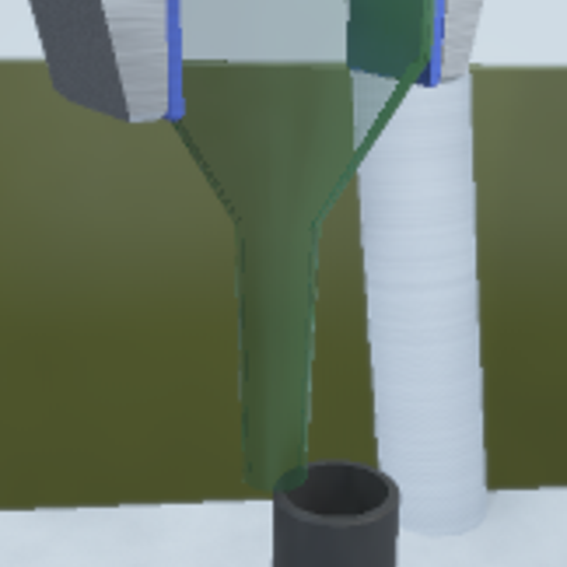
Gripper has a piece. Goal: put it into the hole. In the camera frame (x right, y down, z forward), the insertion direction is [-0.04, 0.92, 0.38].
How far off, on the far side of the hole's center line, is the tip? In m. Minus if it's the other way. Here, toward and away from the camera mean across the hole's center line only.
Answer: 0.0032
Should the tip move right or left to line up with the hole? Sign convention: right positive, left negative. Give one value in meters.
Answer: 0.0090
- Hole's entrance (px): (336, 489)
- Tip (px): (274, 476)
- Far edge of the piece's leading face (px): (275, 461)
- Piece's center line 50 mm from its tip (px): (278, 136)
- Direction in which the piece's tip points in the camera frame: [-0.04, 0.92, 0.39]
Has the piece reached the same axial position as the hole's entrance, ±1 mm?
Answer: Yes
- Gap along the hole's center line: 0.0002 m
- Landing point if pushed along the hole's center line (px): (274, 477)
